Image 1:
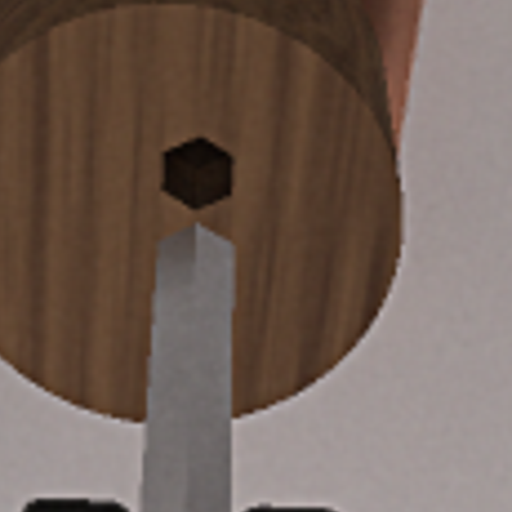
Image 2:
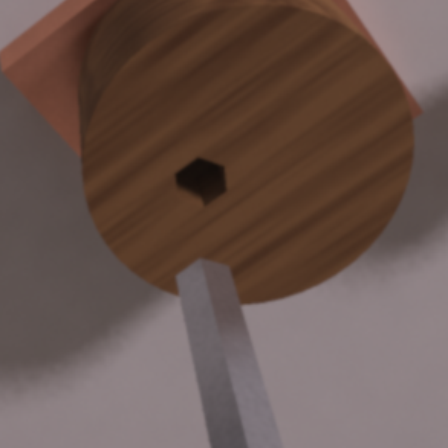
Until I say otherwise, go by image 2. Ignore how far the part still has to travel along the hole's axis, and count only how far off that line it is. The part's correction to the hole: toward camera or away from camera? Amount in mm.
Toward camera, 1.4 mm.

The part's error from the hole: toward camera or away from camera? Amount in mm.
Away from camera, 1.4 mm.

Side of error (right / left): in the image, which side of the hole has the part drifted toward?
Left

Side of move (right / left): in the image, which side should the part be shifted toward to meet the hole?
Right
